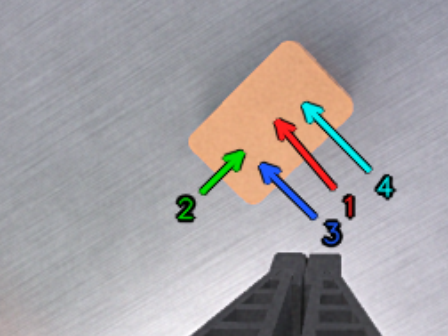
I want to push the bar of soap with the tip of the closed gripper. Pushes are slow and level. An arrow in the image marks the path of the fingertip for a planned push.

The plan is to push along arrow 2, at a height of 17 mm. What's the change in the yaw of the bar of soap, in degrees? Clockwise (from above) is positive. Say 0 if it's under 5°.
0
